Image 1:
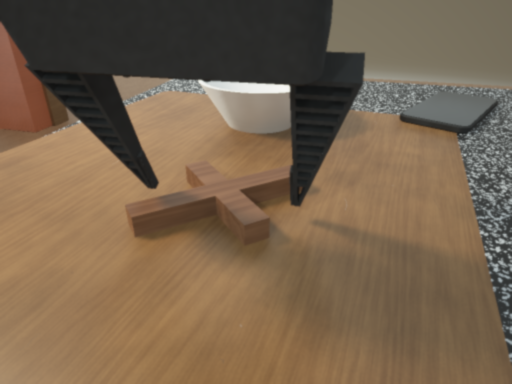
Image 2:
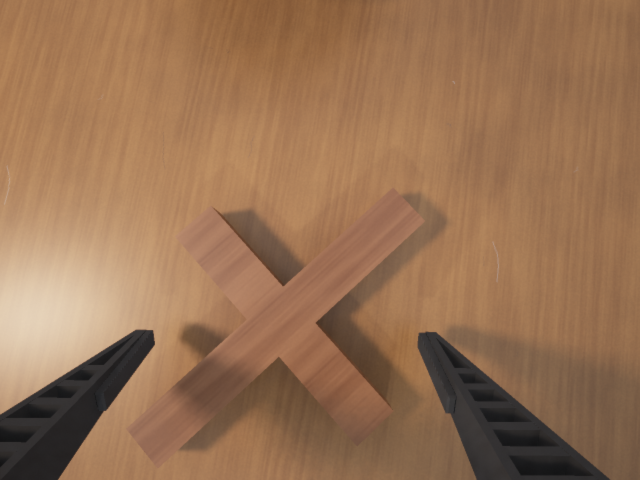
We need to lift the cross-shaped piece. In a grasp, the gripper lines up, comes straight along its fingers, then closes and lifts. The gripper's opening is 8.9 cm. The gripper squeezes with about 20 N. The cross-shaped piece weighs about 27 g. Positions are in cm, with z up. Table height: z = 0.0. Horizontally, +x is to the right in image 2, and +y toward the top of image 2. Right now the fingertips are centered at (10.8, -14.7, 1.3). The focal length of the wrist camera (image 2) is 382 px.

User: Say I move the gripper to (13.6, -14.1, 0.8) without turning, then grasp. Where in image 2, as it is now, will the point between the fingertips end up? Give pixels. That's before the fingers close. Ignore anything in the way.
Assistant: (366, 317)

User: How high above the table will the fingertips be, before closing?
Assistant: 0.8 cm

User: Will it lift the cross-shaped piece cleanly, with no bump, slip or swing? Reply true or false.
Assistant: false

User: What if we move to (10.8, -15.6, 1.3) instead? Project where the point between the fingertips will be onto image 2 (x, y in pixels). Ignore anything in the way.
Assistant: (285, 364)
